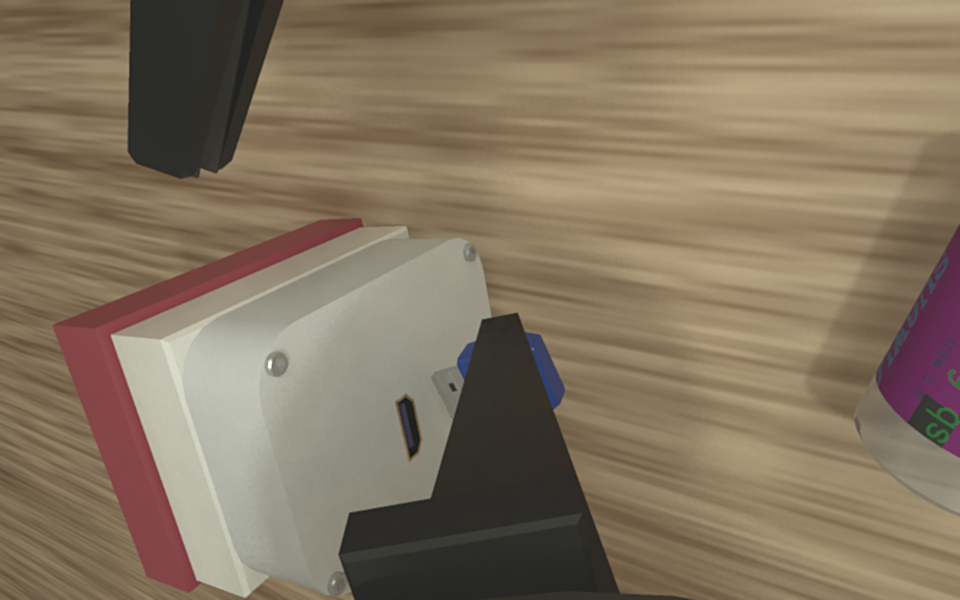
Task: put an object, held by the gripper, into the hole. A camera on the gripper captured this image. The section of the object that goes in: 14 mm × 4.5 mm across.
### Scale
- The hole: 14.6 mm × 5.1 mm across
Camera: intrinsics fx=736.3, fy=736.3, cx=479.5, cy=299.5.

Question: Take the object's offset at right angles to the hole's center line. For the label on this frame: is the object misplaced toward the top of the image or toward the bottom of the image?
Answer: Top

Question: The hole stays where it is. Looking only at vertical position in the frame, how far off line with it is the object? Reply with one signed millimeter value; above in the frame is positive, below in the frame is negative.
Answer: +7.6 mm

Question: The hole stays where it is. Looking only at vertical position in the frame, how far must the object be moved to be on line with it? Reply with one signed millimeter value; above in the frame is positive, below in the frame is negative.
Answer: -7.6 mm

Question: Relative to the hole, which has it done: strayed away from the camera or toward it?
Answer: away

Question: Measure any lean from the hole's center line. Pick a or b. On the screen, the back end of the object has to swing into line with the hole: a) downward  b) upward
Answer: a

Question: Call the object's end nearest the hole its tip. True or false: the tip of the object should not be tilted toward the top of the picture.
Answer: False

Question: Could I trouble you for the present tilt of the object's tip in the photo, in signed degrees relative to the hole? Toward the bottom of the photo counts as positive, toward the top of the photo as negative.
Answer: +20°

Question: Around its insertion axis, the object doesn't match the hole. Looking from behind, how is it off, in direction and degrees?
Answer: Counter-clockwise by 4°

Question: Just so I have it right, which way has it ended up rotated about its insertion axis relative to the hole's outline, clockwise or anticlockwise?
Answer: Anticlockwise

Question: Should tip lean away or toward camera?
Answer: away
